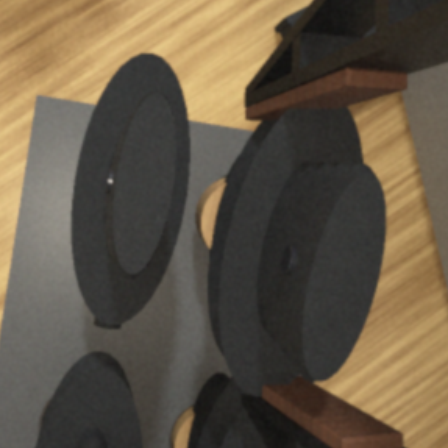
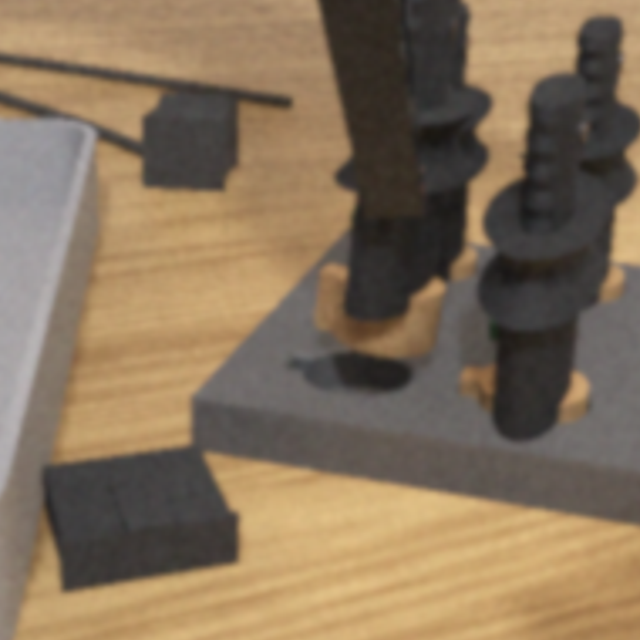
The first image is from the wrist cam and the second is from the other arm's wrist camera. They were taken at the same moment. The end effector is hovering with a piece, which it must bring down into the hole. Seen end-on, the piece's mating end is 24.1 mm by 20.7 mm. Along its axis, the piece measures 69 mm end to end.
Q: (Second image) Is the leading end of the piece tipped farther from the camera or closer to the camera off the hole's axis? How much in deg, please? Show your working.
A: If it were straight, the piece would be seen about 66° from end-on
It's seen about 72° from end-on
Its tail end leans 72 - 66 = 6° farther from the camera, so its leading end points closer to the camera
So: 6 degrees closer

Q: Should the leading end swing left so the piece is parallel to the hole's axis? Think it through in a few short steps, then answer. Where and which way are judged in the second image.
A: Leading end at (383, 338)
50 mm back along its center line: (417, 85)
If it were straight, that would be at (394, 88)
The difference has a component of 23.1 px right
At about 5.43 px/mm, that's 23.1 / 5.43 = 4.3 mm
Its tail end leans asin(4.3 / 50) = 5° that way, so its leading end points left
So: no

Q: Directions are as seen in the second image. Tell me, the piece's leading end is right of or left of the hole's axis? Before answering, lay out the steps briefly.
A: Leading end at (383, 338), hole at (358, 370)
Gap along the axis ≈ 6.8 mm
Pushed straight in, it lands at (382, 370)
Its miss has a component of 24.5 px right
Scale that way ≈ 5.1 px/mm
Offset = 24.5 / 5.1 = 4.8 mm
So: right

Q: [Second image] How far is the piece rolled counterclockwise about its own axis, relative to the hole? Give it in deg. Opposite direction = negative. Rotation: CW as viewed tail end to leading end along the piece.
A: -3
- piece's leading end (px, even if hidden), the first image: (234, 216)
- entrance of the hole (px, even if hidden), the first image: (245, 212)
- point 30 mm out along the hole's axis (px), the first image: (287, 214)
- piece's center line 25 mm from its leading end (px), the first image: (259, 230)
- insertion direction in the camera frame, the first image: [-0.08, 0.00, 1.00]
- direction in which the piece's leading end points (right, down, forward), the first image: [-0.01, -0.10, 0.99]
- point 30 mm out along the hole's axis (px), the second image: (363, 225)
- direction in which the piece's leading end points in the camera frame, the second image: [-0.13, 0.96, 0.24]
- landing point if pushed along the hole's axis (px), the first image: (227, 215)

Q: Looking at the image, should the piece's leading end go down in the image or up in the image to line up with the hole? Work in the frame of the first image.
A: up

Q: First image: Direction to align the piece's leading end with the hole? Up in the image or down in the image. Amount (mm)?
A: 1.0 mm up
